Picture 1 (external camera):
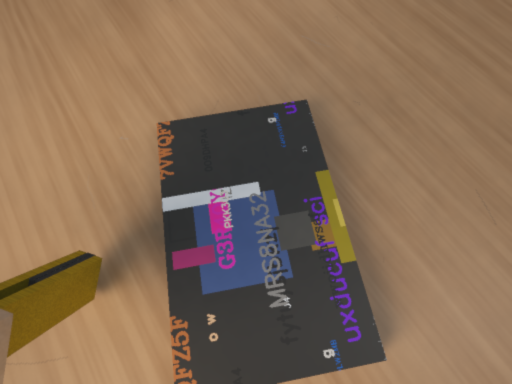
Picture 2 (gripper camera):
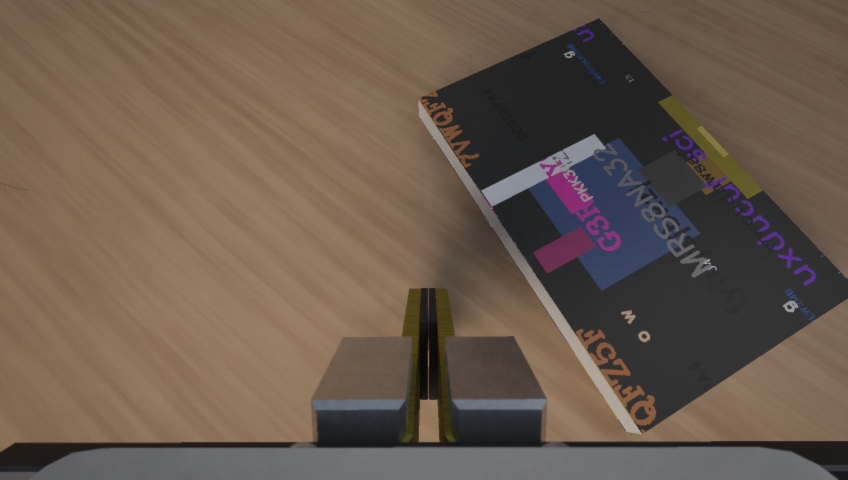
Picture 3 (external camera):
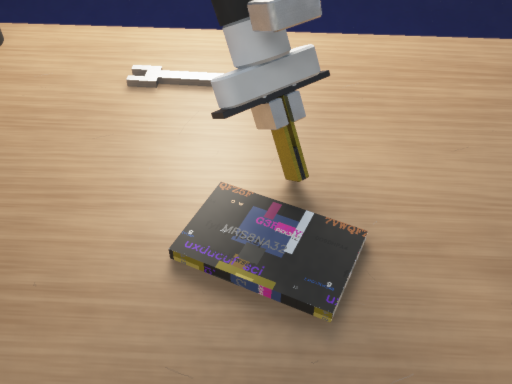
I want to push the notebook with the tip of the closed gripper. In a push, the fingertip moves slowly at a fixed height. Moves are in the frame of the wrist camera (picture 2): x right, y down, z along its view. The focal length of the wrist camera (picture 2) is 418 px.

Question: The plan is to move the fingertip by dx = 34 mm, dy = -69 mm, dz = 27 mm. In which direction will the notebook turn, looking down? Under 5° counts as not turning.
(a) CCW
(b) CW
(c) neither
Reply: b

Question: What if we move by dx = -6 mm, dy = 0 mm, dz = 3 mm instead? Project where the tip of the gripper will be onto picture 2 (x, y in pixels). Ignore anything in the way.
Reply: [410, 317]

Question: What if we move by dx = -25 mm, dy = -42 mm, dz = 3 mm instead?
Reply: [356, 199]

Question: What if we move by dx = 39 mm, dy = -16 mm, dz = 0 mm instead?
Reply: [541, 272]

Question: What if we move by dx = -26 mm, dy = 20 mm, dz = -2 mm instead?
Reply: [351, 379]
